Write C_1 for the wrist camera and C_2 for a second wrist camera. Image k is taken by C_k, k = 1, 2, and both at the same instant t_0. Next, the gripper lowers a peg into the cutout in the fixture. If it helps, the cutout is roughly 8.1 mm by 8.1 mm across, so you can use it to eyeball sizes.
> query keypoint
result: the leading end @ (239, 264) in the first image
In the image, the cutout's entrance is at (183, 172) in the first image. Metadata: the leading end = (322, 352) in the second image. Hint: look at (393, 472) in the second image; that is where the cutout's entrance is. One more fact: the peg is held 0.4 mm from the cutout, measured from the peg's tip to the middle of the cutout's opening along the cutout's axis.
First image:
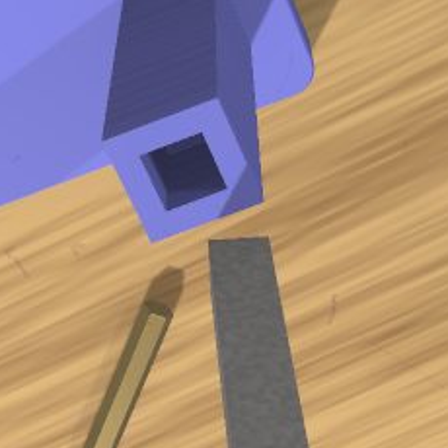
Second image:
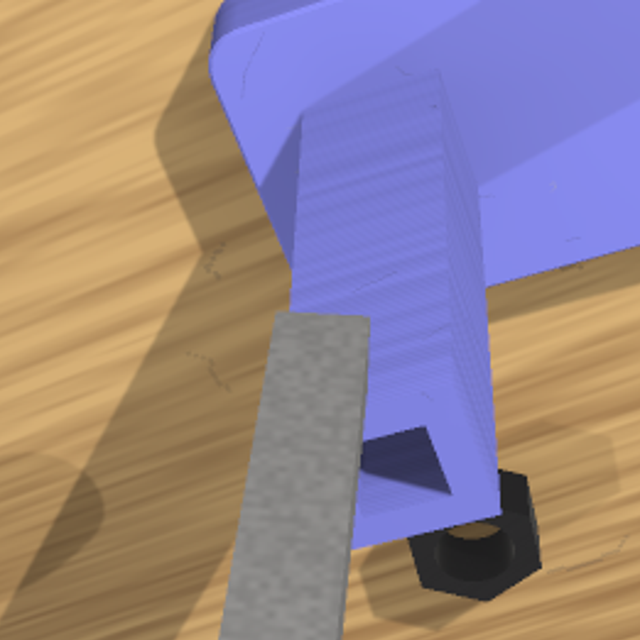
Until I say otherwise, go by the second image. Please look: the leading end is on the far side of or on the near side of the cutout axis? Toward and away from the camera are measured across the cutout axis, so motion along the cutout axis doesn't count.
Near side
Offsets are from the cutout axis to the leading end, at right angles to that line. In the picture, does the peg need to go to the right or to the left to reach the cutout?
It needs to go to the right.
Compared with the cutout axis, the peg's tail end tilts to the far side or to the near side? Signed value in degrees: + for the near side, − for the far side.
2
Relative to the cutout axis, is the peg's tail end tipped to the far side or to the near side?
Near side
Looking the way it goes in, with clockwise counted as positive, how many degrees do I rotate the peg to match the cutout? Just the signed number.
-20
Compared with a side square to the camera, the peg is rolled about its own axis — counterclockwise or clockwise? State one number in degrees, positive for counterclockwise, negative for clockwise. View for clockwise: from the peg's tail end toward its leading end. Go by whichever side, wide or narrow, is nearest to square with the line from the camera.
5
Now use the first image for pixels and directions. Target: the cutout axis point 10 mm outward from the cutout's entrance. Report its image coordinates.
(182, 210)
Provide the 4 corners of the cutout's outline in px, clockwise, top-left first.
(138, 155), (201, 132), (227, 188), (165, 211)
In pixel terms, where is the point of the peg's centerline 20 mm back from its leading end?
(252, 354)
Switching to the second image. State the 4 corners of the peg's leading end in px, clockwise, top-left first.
(275, 311), (370, 316), (367, 393), (275, 388)
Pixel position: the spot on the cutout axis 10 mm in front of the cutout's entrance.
(393, 551)
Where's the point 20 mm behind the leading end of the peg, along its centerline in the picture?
(300, 510)
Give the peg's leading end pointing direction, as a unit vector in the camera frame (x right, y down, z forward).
[0.09, -0.67, 0.73]
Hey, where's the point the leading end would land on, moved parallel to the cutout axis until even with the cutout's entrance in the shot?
(322, 349)
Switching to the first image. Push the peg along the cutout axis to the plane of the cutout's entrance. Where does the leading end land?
(239, 262)
